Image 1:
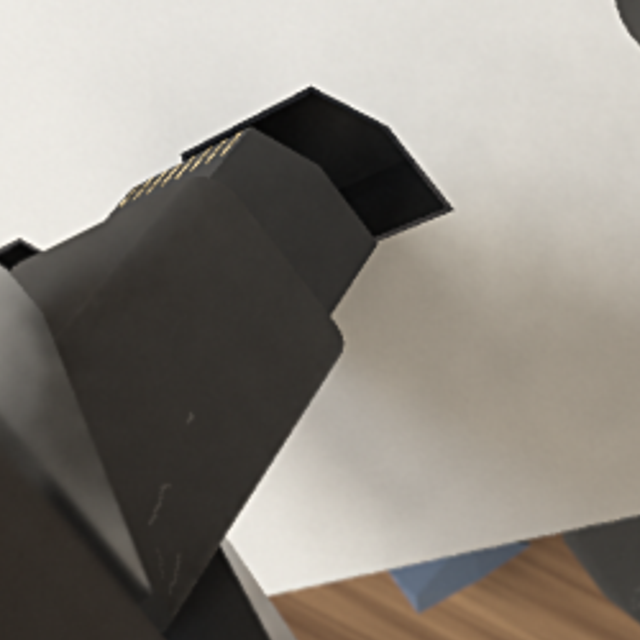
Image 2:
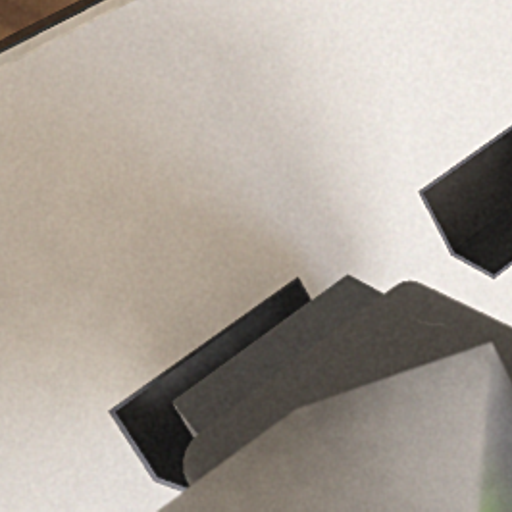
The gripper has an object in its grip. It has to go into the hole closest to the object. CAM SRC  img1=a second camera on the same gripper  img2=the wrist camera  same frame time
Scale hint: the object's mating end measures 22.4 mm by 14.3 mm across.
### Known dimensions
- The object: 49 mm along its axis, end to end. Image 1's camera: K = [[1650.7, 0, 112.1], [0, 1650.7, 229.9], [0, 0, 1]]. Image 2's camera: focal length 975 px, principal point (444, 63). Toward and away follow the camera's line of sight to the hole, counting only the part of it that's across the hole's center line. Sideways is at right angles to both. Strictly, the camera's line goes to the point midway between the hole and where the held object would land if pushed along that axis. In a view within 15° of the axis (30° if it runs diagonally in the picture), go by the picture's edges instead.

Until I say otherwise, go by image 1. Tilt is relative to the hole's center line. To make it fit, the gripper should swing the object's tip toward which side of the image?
Left

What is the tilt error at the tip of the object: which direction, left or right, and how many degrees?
Right, 3°

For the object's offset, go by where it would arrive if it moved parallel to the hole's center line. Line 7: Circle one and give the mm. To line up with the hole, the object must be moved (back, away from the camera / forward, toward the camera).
Forward, toward the camera, 4.0 mm

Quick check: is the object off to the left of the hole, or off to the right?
It's off to the left.

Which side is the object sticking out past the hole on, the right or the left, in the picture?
left
